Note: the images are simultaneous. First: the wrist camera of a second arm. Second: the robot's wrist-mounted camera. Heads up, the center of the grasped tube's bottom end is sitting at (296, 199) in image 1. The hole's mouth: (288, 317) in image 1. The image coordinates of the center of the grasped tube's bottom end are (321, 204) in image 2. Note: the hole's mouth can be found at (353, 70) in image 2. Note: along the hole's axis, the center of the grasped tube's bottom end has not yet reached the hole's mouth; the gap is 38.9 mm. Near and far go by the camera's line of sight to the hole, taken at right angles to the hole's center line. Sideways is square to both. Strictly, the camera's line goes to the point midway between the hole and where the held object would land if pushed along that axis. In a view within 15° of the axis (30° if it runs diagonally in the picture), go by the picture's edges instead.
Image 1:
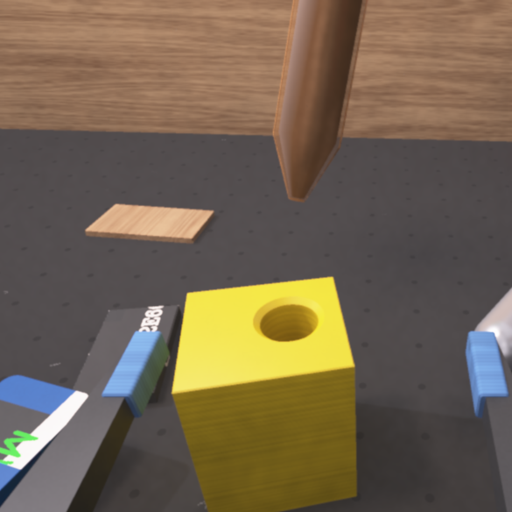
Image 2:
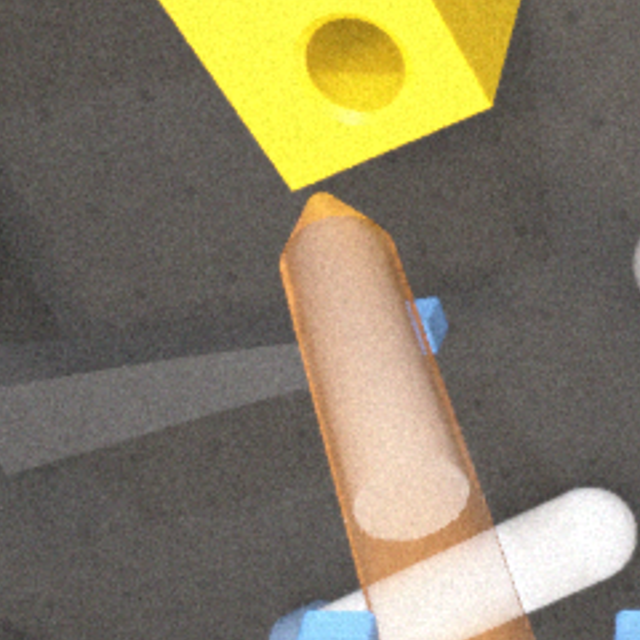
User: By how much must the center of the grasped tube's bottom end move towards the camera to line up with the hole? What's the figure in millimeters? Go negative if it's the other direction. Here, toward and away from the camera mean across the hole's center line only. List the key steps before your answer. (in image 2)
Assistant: Image 2: tip at (321, 204), hole at (353, 70)
Image 1: tip at (296, 199), hole at (288, 317)
Let g be the gap along the axis, d the offset away from image 2's camera, and s the offset to the right in image 2
s ≈ 4.1 mm
In image 2 it looks 20.6 mm out along the axis: 0.46 g + 0.89 d - 0.02 s = 20.6
In image 1 it looks 29.9 mm out along the axis: 0.77 g - 0.51 d + 0.38 s = 29.9
Solving: g = 38.9 mm, d = 3.1 mm
Answer: 3.1

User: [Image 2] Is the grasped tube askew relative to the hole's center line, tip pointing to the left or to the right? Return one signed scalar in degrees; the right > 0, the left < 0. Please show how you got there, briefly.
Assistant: Tip at (321, 204)
50 mm back along its center line: (387, 420)
If it were straight, that would be at (236, 399)
The difference has a component of 147.0 px to the right
At about 8.01 px/mm, that's 147.0 / 8.01 = 18.4 mm
Its back end leans asin(18.4 / 50) = 22° that way, so its tip points to the left
Answer: -22
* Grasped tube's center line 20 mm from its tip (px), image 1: (310, 121)
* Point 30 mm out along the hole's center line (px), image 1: (279, 231)
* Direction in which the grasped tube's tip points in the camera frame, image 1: [-0.21, 0.95, 0.25]
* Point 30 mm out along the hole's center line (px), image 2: (316, 149)
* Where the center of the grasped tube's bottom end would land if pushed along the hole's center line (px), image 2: (368, 96)
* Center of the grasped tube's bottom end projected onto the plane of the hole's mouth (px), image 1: (306, 316)

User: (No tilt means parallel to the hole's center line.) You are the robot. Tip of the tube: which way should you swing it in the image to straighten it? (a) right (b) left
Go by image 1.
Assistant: a

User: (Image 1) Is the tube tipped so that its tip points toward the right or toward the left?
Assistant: Its tip points toward the left.
